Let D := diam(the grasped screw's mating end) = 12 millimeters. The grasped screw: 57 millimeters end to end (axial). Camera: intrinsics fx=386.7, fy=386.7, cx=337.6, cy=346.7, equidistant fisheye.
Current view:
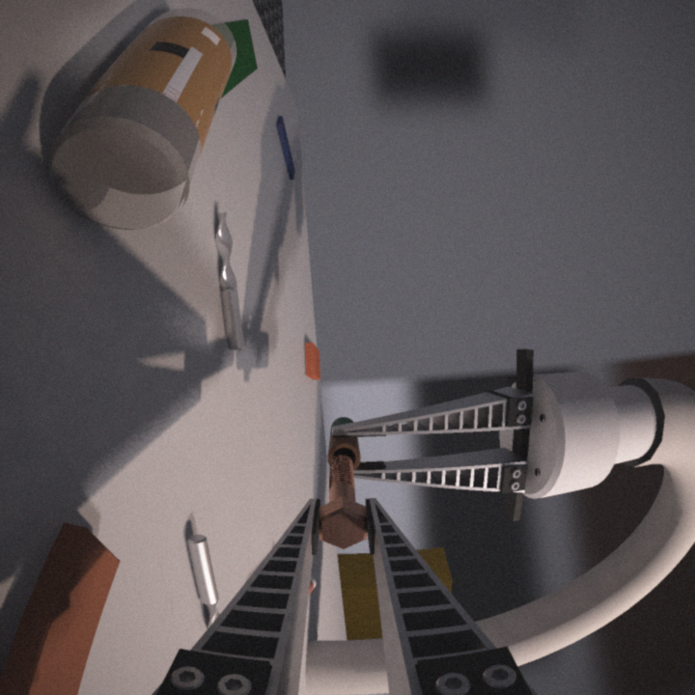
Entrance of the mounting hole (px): [344, 458]
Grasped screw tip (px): [341, 464]
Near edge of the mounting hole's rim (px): [344, 447]
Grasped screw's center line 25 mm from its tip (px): [342, 489]
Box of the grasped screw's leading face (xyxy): [330, 454, 352, 473]
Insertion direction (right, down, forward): [0.01, -0.03, 1.00]
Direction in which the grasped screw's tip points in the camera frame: [-0.01, -0.18, 0.98]
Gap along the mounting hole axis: 8.4 mm
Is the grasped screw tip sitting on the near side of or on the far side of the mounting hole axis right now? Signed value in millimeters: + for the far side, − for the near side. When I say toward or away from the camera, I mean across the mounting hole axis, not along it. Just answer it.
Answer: 0.3
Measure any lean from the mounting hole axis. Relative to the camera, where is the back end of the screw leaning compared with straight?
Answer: Away from the camera
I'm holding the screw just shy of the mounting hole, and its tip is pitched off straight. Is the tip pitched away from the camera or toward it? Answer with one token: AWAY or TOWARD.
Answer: TOWARD
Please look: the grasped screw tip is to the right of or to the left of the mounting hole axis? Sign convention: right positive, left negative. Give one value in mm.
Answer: -1.5
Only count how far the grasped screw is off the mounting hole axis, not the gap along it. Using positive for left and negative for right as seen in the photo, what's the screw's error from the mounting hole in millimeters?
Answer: +1.5 mm
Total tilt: 9°
